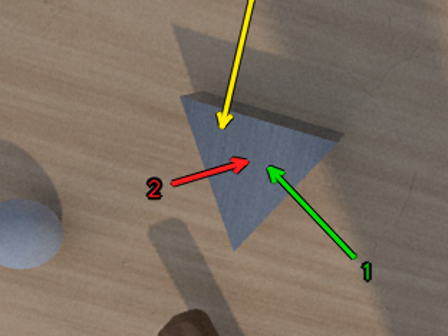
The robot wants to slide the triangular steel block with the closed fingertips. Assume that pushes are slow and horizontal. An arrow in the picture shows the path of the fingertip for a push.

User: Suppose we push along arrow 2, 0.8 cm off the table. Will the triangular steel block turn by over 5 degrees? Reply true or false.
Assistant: false
